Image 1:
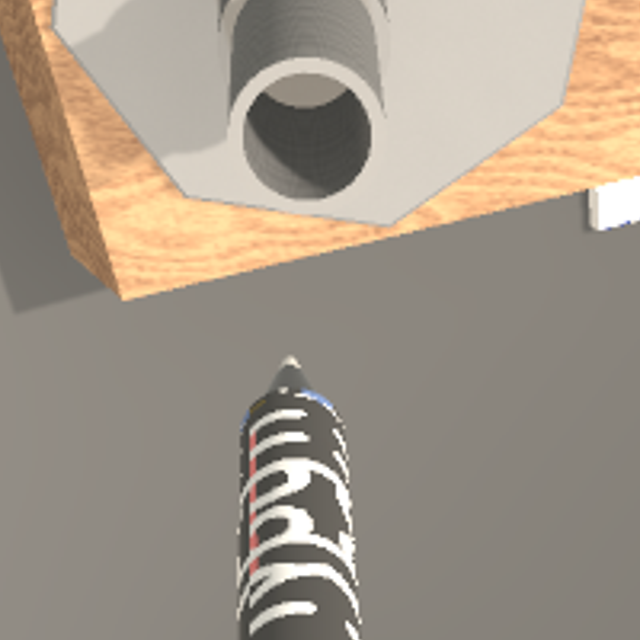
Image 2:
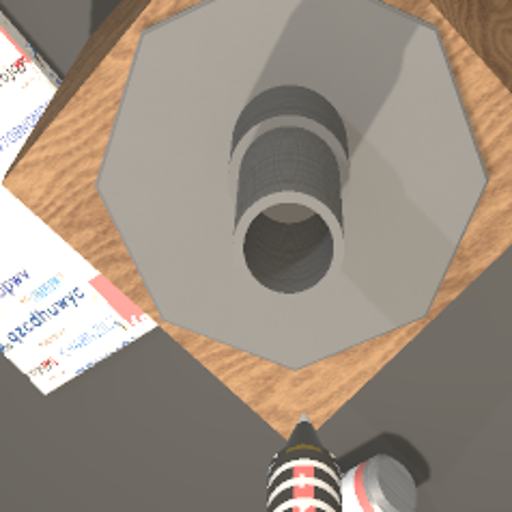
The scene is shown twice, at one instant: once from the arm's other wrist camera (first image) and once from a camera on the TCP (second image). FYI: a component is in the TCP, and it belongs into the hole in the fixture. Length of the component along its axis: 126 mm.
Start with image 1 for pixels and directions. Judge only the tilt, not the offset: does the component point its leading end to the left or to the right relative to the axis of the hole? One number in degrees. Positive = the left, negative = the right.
1

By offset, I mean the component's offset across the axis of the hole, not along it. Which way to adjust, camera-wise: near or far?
Far.

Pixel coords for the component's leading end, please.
(289, 360)

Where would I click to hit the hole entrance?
(307, 137)

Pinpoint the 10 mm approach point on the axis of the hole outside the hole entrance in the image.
(308, 165)

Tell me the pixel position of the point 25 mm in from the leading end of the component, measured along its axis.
(293, 471)

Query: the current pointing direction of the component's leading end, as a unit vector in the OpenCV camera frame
[-0.03, -0.58, 0.82]

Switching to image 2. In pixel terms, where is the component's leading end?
(304, 416)

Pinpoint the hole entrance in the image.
(288, 248)

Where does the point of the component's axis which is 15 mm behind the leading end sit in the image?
(304, 466)

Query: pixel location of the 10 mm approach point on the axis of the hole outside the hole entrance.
(288, 269)

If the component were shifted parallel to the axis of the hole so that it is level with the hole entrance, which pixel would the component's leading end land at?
(302, 244)

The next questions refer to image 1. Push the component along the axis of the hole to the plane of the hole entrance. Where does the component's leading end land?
(286, 132)
